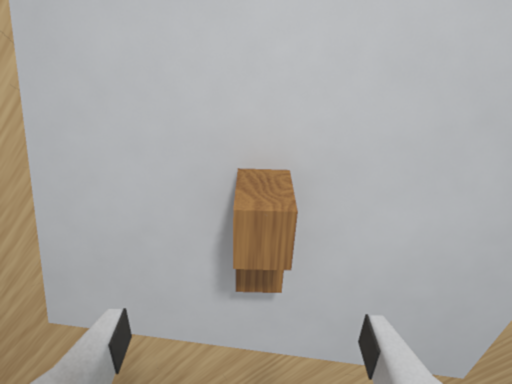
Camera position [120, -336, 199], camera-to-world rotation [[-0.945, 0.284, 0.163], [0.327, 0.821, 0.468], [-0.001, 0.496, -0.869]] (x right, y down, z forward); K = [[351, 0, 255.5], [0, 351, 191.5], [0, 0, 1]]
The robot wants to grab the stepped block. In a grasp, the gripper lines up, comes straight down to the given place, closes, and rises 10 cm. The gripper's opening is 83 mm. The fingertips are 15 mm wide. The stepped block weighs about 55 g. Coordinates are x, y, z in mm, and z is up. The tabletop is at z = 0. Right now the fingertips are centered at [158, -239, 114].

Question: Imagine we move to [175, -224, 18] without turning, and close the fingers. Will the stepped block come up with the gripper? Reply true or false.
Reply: true

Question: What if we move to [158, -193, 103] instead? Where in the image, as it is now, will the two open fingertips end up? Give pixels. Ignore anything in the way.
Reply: [187, 369] and [374, 373]

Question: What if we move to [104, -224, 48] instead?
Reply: [276, 213] and [436, 218]

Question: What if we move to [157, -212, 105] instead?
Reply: [168, 346] and [368, 350]

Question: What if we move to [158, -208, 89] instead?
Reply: [179, 320] and [359, 324]
